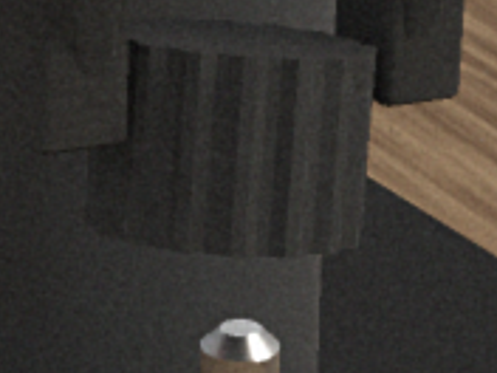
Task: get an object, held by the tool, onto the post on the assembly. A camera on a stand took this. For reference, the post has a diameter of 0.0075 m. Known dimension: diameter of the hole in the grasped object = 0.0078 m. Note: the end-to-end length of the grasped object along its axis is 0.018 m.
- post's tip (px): (240, 327)
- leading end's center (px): (224, 229)
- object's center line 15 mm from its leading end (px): (235, 72)
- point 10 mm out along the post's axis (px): (243, 231)
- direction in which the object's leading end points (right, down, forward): [-0.11, 0.98, 0.19]
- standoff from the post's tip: 10.1 mm
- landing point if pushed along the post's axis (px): (221, 327)
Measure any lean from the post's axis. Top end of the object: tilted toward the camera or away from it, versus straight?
Away
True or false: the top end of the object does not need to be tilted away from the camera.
True
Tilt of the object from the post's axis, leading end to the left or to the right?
left
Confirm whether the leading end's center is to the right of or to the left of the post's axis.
left
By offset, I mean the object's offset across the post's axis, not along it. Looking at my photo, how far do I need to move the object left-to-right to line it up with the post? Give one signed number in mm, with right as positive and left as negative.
+1.8 mm
